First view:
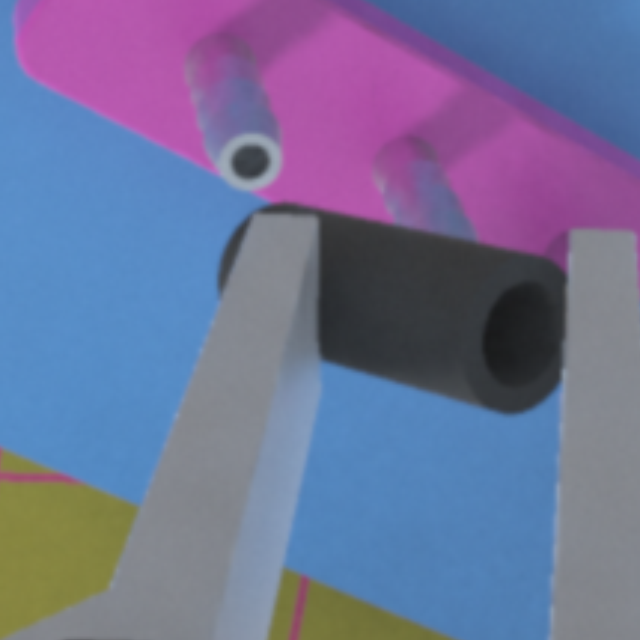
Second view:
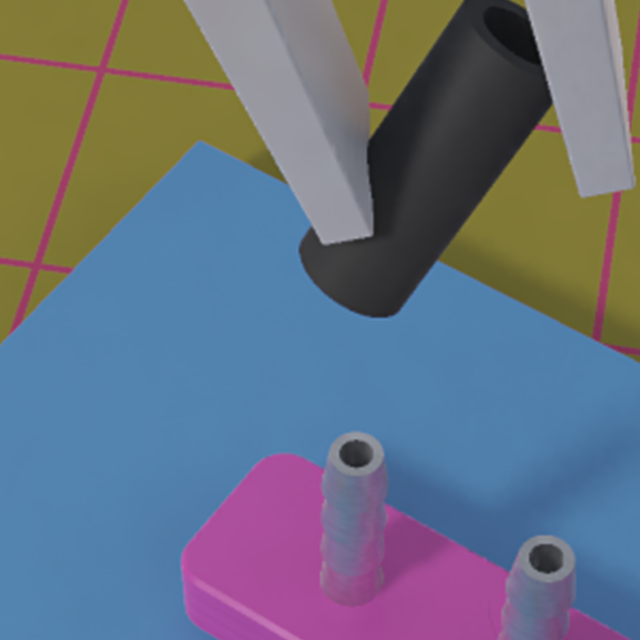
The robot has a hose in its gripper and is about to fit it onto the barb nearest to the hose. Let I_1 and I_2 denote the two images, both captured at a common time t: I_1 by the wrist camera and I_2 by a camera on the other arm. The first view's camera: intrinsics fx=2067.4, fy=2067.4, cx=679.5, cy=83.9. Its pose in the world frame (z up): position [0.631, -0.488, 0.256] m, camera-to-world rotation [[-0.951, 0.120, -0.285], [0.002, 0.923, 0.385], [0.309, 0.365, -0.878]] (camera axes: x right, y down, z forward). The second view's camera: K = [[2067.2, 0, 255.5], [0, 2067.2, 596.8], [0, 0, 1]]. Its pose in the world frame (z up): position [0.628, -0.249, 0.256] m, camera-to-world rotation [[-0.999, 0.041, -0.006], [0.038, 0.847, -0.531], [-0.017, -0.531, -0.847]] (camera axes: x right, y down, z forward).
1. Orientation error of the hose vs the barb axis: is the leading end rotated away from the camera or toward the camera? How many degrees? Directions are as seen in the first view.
away, 5 degrees
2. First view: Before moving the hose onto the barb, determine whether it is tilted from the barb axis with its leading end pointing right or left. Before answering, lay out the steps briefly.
Leading end at [275, 272]
30 mm back along its center line: [494, 327]
If it were straight, that would be at [327, 438]
The difference has a component of 194.4 px right
At about 12.42 px/mm, that's 194.4 / 12.42 = 15.7 mm
Its tail end leans asin(15.7 / 30) = 32° that way, so its leading end points left
=> left
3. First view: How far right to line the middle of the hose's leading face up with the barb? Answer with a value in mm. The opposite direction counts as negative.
0.9
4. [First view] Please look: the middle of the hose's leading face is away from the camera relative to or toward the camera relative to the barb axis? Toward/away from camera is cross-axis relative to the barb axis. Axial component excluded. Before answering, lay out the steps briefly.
The first view: leading end at [275, 272], barb at [250, 162]
The second view: leading end at [350, 276], barb at [356, 453]
Let g be the gap along the axis, d the offset away from the first view's camera, and s the offset to the right in the first view
s ≈ -0.9 mm
In the first view it looks 10.4 mm out along the axis: 0.42 g + 0.91 d = 10.4
In the second view it looks 19.4 mm out along the axis: 0.59 g - 0.78 d + 0.23 s = 19.4
Solving: g = 30.0 mm, d = -2.4 mm
=> toward
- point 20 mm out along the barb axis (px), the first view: [276, 243]
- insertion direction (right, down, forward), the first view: [-0.31, -0.37, 0.88]
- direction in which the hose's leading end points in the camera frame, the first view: [-0.74, -0.09, 0.67]
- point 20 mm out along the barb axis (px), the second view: [360, 349]
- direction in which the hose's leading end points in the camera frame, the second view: [-0.48, 0.62, 0.63]
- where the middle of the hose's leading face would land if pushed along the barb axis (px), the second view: [344, 439]
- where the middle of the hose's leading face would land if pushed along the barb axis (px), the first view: [236, 145]
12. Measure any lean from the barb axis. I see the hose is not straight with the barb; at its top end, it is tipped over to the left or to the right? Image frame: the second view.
It is tipped to the right.
